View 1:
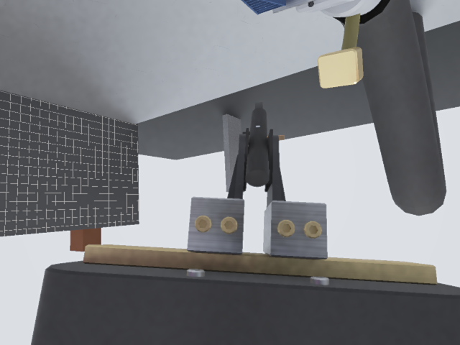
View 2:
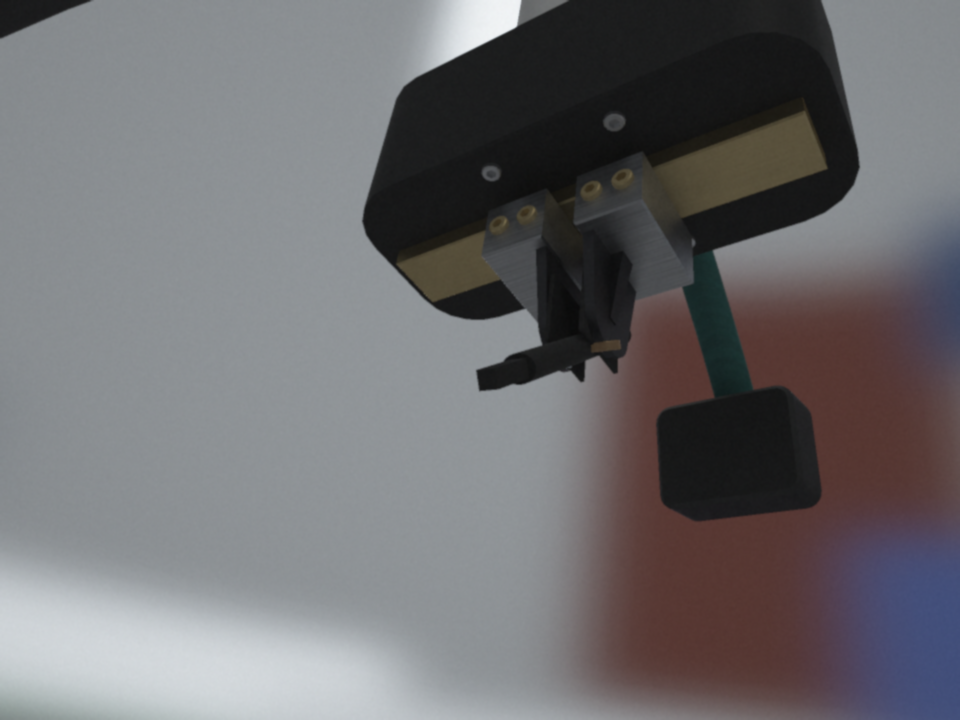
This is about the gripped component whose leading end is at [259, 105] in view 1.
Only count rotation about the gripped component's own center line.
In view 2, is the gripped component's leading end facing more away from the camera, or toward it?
Toward
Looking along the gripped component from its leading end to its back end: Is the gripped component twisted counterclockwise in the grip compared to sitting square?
No
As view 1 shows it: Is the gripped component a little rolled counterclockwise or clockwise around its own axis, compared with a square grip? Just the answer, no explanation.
Counterclockwise
